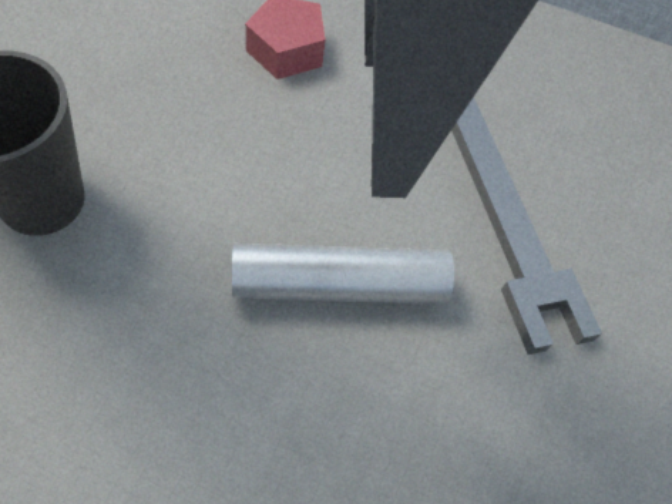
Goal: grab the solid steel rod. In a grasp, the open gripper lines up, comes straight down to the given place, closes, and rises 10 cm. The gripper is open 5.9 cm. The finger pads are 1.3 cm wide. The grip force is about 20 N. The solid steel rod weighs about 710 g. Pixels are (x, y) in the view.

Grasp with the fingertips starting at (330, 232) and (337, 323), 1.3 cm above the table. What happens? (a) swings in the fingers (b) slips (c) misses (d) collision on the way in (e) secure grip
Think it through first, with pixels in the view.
Way in: clear.
The fingers overlap it by 1.8 cm from their tips.
Width at the pads: 3.1 cm
Once gripped, the pads press on it head-on.
Weight: about 710 g
Center of mass: (340, 274), 0.3 cm horizontally from the middle of where it's gripped
The pads can hold that.
Answer: e
